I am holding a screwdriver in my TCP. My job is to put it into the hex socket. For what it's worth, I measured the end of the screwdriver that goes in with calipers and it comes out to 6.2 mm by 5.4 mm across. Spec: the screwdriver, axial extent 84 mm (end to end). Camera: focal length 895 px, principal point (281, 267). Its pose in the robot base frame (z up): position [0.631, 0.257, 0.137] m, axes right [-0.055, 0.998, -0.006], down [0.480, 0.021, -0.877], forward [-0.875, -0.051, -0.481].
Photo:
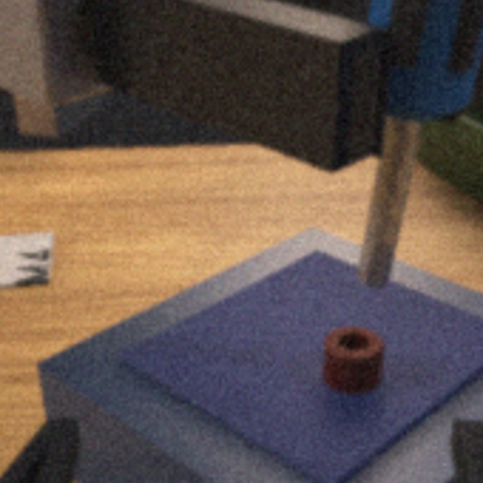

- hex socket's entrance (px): (354, 341)
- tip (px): (372, 279)
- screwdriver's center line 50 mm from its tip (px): (424, 21)
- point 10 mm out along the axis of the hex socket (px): (355, 298)
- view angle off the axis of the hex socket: 57 degrees
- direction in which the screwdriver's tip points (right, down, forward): [-0.10, 0.82, 0.57]
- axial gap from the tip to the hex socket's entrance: 15 mm
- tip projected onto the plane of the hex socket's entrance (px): (369, 345)

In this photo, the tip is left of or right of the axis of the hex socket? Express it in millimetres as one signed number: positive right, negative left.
3

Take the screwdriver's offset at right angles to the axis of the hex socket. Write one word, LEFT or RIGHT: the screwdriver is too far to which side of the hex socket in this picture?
RIGHT

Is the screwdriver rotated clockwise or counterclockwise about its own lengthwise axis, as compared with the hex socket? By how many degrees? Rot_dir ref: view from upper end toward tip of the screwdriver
Hard to tell from this view: probably between 29 degrees clockwise and 9 degrees counterclockwise. A closer look or another angle would help.

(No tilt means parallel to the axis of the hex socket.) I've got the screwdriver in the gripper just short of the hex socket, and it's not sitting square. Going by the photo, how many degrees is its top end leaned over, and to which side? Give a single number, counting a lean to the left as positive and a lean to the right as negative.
-7°

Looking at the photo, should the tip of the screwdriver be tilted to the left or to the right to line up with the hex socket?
To the right.

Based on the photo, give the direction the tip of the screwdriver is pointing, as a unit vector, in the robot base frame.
[-0.10, -0.12, -0.99]

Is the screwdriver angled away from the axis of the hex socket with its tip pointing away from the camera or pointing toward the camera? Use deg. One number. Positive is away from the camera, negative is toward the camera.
5

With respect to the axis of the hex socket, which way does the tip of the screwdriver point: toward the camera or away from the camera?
away

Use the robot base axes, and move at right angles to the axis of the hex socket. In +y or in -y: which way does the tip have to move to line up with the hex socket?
-y

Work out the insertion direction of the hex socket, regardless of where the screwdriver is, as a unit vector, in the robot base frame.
[0.00, 0.00, -1.00]
